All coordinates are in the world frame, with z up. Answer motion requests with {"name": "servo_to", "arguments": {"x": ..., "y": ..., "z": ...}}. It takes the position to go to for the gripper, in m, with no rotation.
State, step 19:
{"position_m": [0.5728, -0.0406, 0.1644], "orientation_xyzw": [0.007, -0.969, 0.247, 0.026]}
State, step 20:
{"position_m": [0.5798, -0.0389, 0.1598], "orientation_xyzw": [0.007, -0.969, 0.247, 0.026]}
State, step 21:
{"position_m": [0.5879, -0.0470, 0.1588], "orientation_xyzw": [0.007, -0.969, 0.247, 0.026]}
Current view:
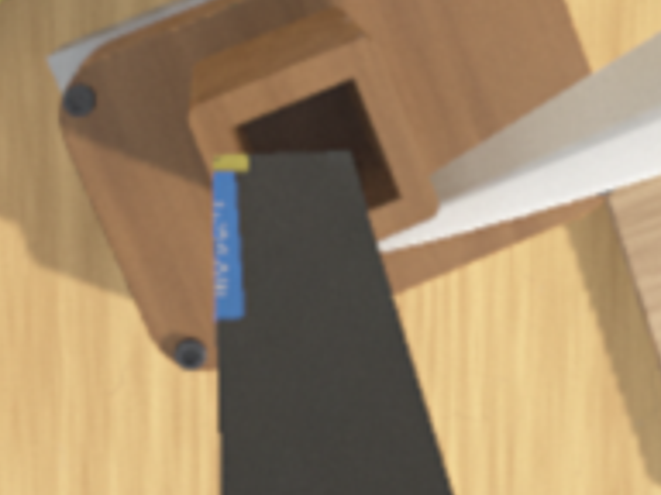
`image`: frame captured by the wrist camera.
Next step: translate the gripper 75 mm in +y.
{"name": "servo_to", "arguments": {"x": 0.5879, "y": 0.0280, "z": 0.1588}}
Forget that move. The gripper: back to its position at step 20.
{"name": "servo_to", "arguments": {"x": 0.5798, "y": -0.0389, "z": 0.1598}}
